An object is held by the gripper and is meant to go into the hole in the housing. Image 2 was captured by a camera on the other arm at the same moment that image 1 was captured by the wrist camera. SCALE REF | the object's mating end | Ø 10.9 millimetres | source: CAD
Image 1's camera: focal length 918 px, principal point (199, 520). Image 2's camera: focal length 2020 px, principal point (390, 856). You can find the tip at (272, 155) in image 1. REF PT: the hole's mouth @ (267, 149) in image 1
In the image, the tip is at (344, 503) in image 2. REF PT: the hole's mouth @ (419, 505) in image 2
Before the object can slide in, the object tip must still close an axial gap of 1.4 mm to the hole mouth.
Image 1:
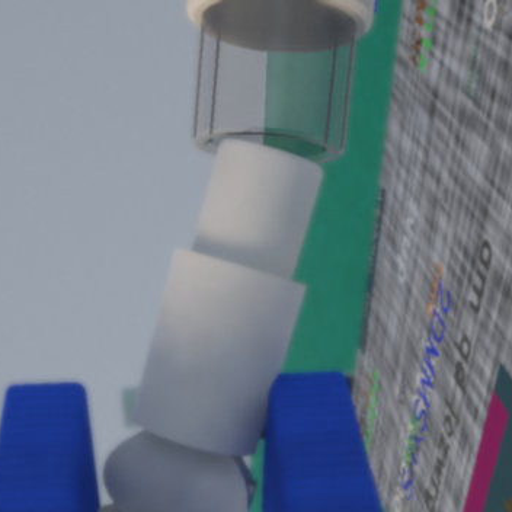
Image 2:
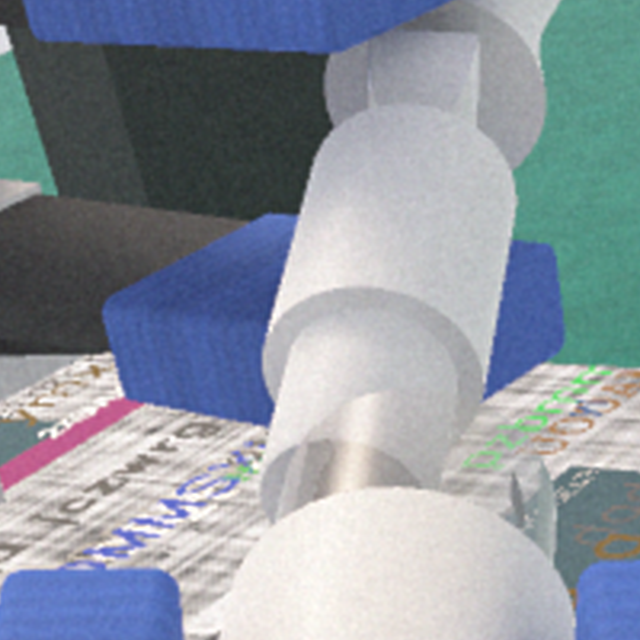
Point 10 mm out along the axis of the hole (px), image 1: (258, 247)
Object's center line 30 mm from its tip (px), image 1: (193, 435)
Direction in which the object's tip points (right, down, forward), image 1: [0.27, -0.93, -0.26]
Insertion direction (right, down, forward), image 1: [0.08, -0.98, -0.18]
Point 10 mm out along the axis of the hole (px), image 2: (432, 417)
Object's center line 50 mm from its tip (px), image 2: (450, 26)
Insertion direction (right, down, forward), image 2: [-0.09, 0.68, -0.73]
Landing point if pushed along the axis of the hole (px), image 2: (341, 516)
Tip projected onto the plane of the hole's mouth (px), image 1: (274, 140)

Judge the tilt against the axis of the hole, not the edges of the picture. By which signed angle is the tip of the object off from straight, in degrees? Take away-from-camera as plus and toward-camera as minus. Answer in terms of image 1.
-4°

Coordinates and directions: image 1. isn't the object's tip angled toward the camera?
yes

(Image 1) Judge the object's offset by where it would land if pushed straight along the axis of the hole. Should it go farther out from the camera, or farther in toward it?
Farther out from the camera, 4.7 mm.

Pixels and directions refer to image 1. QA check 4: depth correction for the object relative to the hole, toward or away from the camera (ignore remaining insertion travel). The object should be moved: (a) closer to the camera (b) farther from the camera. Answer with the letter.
b

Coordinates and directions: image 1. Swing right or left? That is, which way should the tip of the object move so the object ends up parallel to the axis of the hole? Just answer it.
Left

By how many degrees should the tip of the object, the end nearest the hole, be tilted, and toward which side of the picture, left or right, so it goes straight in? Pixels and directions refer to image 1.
11° to the left

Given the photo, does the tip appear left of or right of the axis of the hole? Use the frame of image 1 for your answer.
Right
